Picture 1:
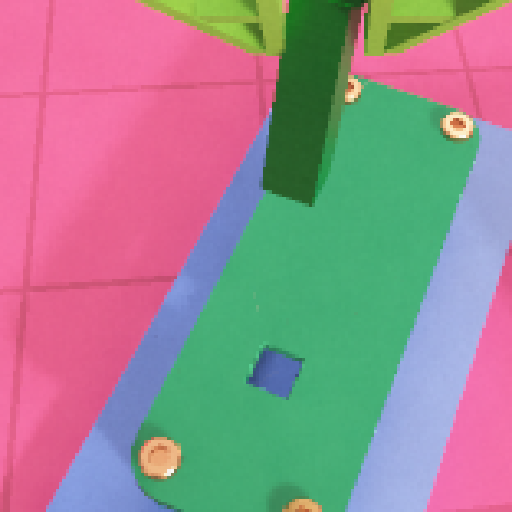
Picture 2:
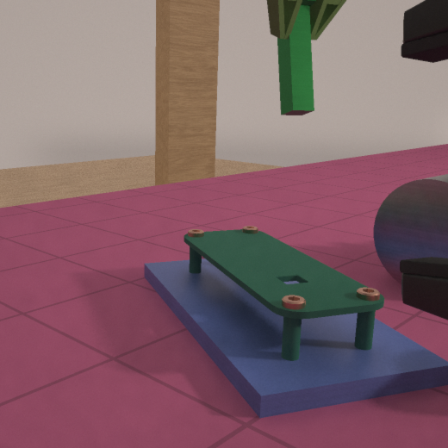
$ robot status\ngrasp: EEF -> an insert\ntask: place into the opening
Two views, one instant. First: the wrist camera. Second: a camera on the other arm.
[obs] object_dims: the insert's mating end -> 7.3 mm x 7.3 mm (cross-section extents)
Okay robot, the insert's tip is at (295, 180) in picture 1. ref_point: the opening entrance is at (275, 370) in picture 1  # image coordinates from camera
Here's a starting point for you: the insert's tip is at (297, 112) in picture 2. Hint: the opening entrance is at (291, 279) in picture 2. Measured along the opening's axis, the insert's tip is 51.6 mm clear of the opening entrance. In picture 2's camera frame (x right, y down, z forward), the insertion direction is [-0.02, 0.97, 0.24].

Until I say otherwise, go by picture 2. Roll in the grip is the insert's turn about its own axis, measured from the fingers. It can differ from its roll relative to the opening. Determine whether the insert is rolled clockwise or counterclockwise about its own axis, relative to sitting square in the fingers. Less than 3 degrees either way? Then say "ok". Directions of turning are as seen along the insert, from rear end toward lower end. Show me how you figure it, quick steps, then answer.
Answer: Across its lower end, its midline runs from (286, 112) to (307, 113)
Square in the fingers, that would run from (289, 111) to (305, 114)
So it's rolled about 19° clockwise
Answer: Clockwise
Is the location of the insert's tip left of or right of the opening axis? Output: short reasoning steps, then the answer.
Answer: Lower end at (297, 112), opening at (291, 279)
Gap along the axis ≈ 51.6 mm
Pushed straight in, it lands at (287, 275)
Its miss has a component of 4.7 px left
Scale that way ≈ 3.16 px/mm
Offset = 4.7 / 3.16 = 1.5 mm
Answer: Left
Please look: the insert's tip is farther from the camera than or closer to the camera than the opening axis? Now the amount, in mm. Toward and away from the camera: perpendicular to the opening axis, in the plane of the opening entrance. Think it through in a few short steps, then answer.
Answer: Picture 2: lower end at (297, 112), opening at (291, 279)
Picture 1: lower end at (295, 180), opening at (275, 370)
Let g be the gap along the axis, d the offset away from picture 2's camera, and s the offset to the right in picture 2
s ≈ -1.5 mm
In picture 2 it looks 50.3 mm out along the axis: 0.95 g + 0.31 d = 50.3
In picture 1 it looks 2.1 mm across the axis (right is positive): 0.78 d + 0.62 s = 2.1
Solving: g = 51.7 mm, d = 3.9 mm
Answer: Farther, 3.9 mm
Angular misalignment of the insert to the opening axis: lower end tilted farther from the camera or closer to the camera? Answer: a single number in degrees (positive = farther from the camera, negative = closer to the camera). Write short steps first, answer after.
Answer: If it were straight, the insert would be seen about 88° from end-on
It's seen about 101° from end-on
Its rear end leans 101 - 88 = 13° farther from the camera, so its lower end points closer to the camera
Answer: -13
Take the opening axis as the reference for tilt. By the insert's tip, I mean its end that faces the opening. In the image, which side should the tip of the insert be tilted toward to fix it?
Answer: Left
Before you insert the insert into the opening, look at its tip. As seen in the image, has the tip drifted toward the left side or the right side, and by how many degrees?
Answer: The right side, 6 degrees
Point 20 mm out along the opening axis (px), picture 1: (276, 315)
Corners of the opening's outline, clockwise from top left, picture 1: (263, 342), (304, 359), (286, 398), (245, 381)
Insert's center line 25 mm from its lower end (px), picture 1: (322, 26)
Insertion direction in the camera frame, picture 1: [-0.05, 0.66, 0.75]
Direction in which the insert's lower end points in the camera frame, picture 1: [-0.15, 0.80, 0.58]
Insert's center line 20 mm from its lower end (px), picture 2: (294, 46)
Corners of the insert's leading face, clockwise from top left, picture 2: (280, 115), (293, 110), (314, 110), (301, 115)
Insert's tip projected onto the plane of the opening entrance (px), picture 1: (287, 350)
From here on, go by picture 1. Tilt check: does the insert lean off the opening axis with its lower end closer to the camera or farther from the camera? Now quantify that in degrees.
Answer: Closer, 13 degrees
